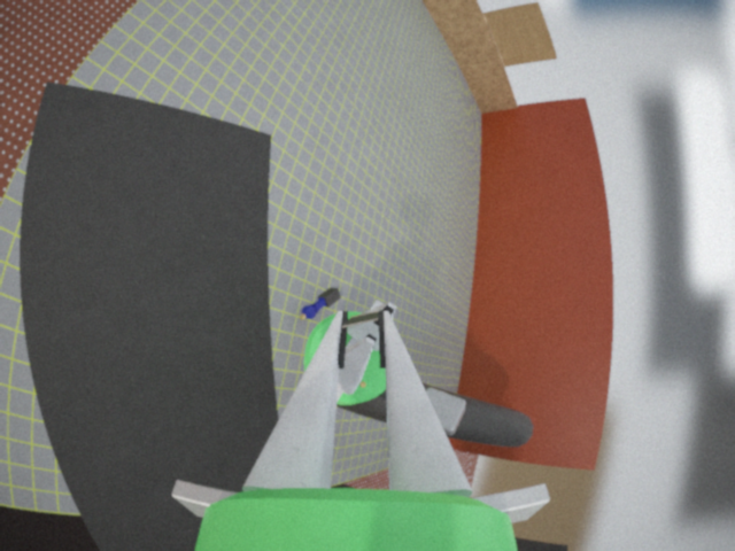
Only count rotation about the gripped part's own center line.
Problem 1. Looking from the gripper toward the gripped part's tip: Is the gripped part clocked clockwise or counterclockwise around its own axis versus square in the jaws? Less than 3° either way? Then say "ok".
Counterclockwise

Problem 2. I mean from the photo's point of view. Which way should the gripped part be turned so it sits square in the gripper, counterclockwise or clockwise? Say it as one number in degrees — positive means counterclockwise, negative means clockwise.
-12

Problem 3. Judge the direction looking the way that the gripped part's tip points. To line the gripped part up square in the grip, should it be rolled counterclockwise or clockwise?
Clockwise
